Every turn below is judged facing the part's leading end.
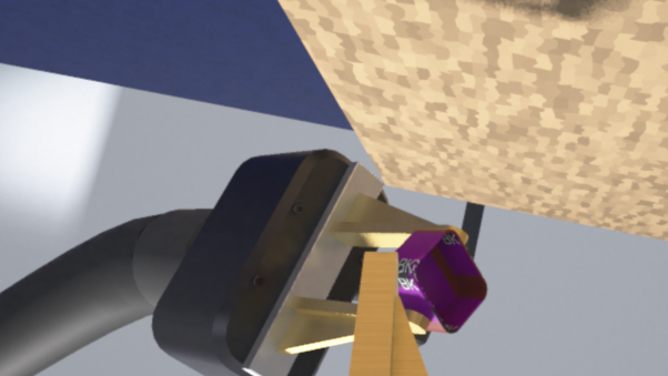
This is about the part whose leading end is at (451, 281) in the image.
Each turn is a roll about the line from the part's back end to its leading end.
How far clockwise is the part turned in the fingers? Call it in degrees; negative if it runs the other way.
+20
